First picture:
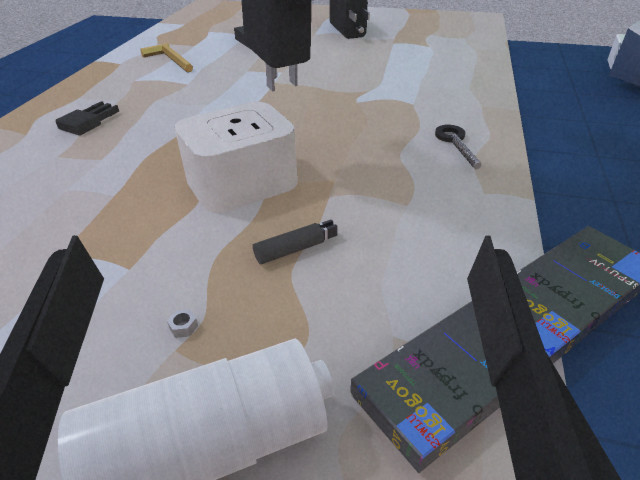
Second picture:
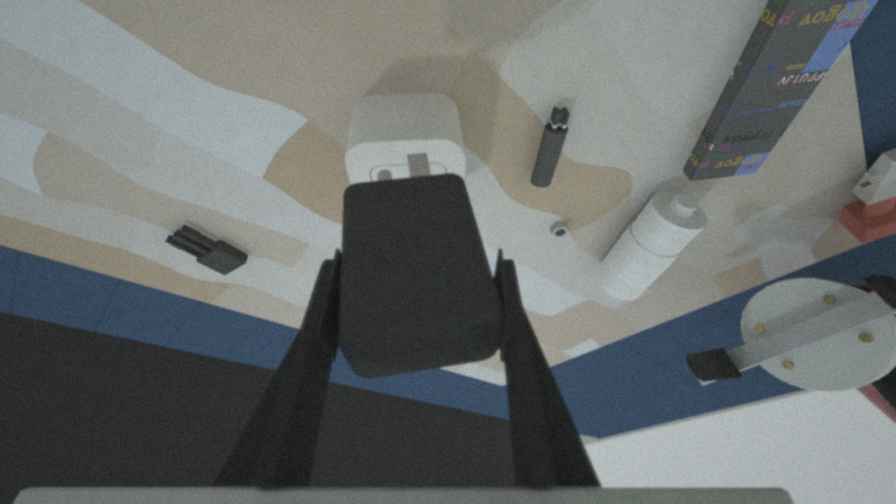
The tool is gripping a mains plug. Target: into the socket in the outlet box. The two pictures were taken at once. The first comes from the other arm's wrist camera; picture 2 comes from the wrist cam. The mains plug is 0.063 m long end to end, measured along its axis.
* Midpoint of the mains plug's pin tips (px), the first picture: [277, 82]
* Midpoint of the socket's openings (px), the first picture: [239, 125]
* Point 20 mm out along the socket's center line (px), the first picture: [234, 87]
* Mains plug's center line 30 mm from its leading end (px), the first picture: [276, 21]
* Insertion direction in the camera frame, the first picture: [0.02, 0.77, 0.64]
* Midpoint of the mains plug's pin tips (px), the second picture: [402, 172]
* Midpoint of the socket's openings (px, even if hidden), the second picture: [410, 191]
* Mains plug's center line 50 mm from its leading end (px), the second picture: [419, 300]
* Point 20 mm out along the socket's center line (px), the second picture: [411, 227]
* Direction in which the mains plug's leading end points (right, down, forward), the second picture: [-0.16, -0.76, 0.63]
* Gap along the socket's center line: 17 mm
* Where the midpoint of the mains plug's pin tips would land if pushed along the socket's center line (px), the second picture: [402, 141]
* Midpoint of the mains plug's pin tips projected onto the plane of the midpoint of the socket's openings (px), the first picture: [280, 113]

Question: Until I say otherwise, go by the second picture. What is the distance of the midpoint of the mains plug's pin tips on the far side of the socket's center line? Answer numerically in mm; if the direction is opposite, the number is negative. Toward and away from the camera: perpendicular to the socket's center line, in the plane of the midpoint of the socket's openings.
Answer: -23

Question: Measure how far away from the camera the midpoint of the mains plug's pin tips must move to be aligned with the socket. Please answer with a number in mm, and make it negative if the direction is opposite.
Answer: 23

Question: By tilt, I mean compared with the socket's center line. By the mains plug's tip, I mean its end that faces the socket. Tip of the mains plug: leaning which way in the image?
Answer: Left

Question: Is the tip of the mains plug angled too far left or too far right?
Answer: Too far left

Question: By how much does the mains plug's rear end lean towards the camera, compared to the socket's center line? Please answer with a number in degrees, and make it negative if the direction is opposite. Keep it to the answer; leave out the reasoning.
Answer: 1

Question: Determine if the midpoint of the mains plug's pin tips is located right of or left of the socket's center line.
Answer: Left
